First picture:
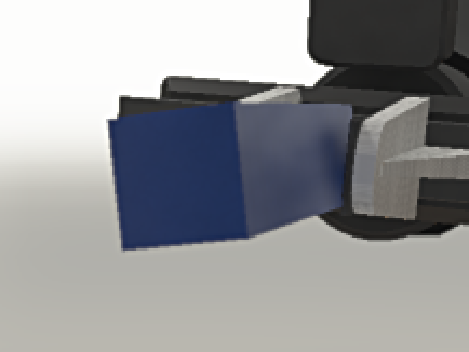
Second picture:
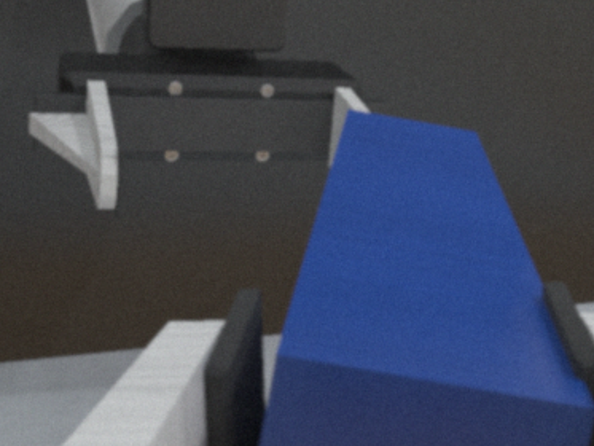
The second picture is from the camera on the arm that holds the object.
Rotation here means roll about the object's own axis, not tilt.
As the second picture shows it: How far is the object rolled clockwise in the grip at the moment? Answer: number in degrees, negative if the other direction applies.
12

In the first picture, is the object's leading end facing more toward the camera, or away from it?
Toward

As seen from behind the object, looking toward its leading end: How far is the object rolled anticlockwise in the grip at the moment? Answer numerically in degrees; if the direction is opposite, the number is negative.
-12

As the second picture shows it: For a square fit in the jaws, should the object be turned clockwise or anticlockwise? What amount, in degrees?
12° anticlockwise

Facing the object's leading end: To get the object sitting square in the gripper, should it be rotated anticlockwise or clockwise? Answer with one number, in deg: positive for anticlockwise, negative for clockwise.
-12

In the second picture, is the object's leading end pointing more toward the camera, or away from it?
Away
